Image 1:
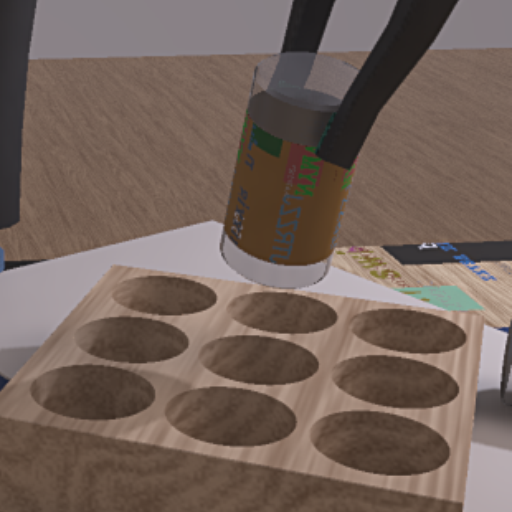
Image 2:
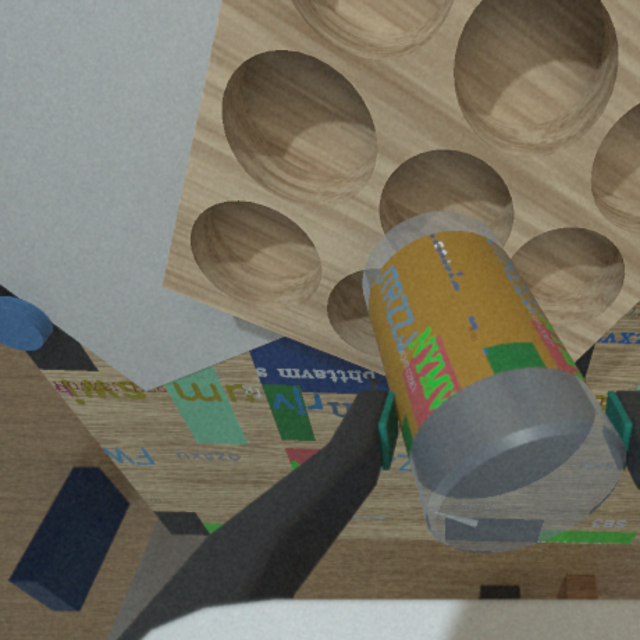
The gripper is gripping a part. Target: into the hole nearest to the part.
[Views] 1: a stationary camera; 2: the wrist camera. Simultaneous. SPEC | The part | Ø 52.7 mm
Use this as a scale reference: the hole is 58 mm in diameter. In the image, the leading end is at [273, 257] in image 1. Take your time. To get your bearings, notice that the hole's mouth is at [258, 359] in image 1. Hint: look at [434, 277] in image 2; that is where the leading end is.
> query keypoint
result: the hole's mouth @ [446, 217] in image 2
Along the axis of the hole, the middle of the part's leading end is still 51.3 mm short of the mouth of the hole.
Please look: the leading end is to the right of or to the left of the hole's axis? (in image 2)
left

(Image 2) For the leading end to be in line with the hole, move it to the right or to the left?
right
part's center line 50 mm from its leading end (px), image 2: [474, 369]
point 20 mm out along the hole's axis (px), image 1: [260, 321]
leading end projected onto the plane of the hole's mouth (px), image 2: [440, 204]

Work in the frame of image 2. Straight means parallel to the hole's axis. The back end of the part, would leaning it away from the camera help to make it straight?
Yes

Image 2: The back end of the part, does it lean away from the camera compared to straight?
No

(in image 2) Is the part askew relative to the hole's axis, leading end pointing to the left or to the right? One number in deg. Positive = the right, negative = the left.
-16.5

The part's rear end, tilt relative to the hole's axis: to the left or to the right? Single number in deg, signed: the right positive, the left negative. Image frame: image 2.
16.5
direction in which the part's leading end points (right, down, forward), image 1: [-0.07, 0.85, 0.53]
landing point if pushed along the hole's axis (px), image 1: [267, 356]
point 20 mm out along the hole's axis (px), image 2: [445, 243]

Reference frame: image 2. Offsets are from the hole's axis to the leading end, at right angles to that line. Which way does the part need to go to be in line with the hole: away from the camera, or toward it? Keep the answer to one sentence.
It needs to go away from the camera.

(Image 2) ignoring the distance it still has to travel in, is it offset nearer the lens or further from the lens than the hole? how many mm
nearer the lens, 5.6 mm
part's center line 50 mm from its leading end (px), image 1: [293, 170]
